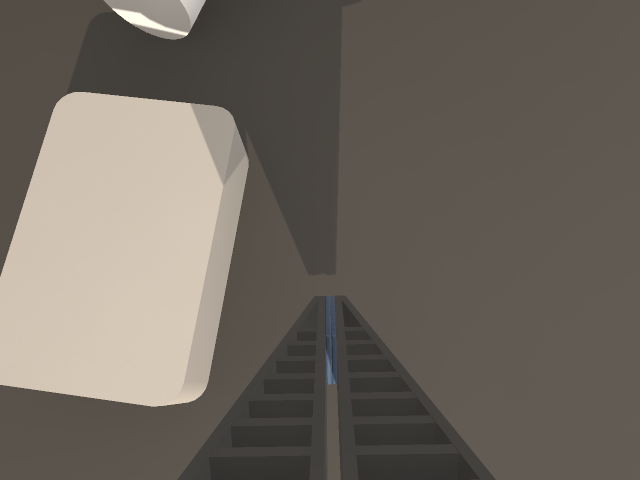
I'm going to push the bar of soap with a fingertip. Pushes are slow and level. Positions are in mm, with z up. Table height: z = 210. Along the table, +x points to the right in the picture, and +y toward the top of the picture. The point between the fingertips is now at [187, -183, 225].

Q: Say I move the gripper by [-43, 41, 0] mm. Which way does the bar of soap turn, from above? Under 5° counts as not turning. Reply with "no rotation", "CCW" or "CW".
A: CCW

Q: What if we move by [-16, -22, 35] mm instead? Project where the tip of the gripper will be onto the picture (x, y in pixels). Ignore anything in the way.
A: [256, 400]

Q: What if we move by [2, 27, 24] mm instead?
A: [338, 199]
